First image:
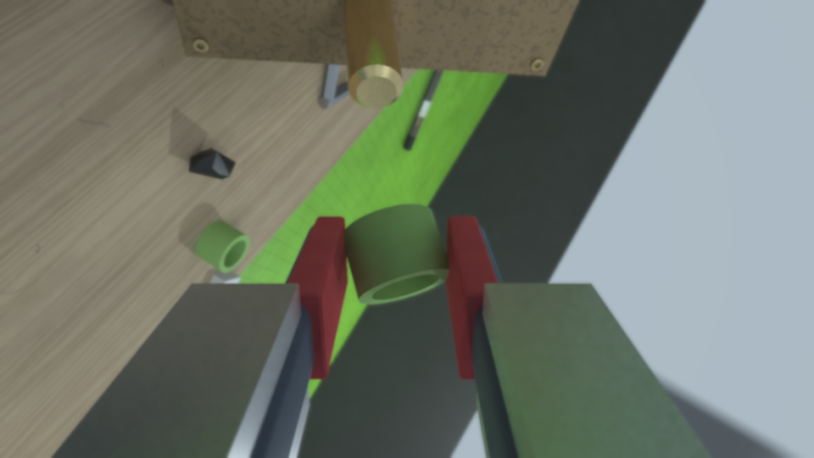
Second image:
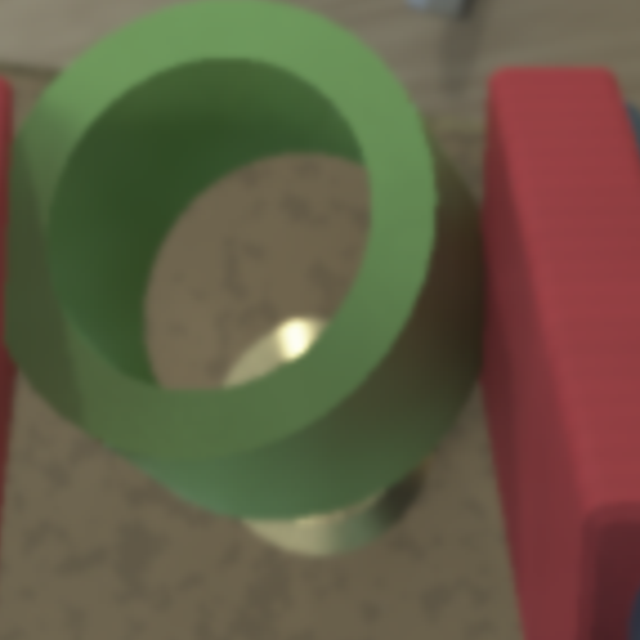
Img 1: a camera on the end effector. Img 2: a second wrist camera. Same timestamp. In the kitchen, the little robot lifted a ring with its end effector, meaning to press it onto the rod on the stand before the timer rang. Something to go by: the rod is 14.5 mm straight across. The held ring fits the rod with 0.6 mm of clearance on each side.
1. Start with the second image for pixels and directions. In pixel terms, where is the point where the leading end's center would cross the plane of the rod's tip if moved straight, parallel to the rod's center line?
[327, 308]
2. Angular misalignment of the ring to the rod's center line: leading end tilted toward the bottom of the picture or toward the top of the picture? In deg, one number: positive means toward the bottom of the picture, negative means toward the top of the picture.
13
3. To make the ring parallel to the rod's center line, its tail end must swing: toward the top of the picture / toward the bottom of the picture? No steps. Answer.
Down
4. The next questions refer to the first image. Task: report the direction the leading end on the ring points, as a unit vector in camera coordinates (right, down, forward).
[-0.29, -0.90, 0.32]
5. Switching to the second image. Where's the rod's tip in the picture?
[321, 436]
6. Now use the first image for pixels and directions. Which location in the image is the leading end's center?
[387, 224]
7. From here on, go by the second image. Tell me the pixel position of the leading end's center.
[291, 302]
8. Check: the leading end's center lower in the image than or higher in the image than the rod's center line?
Higher
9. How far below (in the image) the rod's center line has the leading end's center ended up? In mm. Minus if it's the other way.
-8
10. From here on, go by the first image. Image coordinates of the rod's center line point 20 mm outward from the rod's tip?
[382, 149]
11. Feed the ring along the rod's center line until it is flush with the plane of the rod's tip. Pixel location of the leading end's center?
[376, 115]
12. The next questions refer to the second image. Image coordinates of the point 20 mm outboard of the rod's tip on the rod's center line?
[301, 449]
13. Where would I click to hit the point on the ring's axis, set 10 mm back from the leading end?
[239, 250]
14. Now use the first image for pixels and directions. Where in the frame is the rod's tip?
[376, 92]
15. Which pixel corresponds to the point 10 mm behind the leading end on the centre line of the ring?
[399, 264]
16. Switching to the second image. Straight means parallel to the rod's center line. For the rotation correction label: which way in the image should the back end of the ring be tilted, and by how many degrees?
Right, 11°
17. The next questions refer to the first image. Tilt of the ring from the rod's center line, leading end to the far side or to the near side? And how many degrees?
14° to the near side
